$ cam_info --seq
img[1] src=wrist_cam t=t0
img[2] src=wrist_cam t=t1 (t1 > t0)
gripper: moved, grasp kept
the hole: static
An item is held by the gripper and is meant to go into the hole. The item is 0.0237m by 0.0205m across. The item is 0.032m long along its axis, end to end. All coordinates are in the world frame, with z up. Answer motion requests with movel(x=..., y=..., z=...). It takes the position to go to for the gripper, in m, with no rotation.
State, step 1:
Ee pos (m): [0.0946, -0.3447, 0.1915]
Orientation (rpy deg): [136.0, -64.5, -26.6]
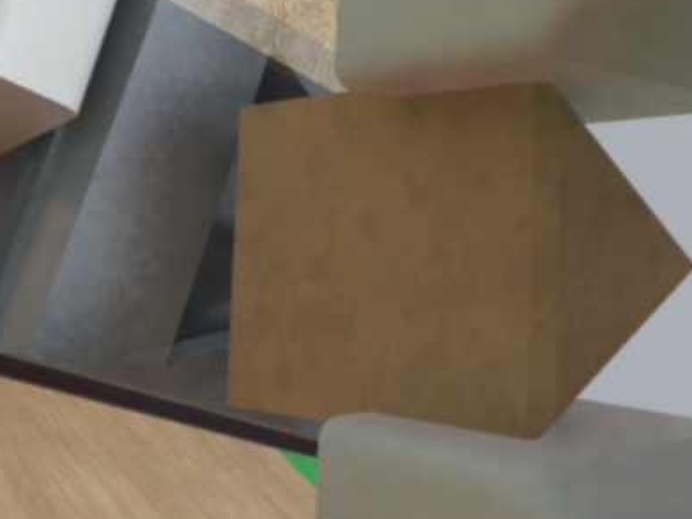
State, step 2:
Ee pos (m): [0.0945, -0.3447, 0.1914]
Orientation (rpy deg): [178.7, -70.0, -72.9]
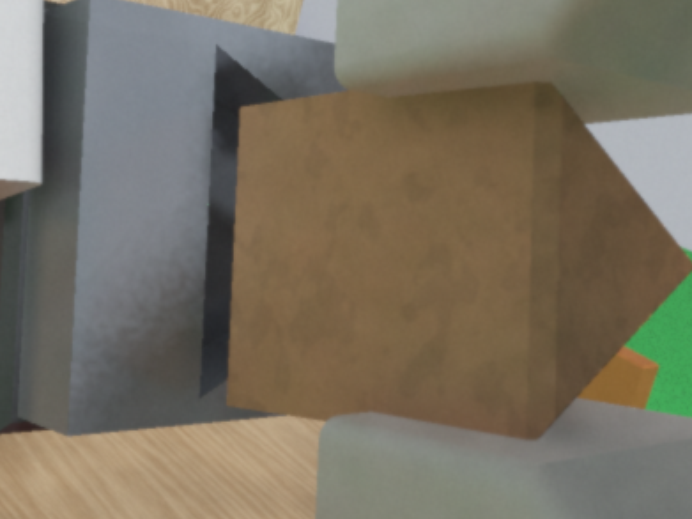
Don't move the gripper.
movel(x=0.0945, y=-0.3447, z=0.1914)
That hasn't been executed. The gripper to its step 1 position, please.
movel(x=0.0946, y=-0.3447, z=0.1915)
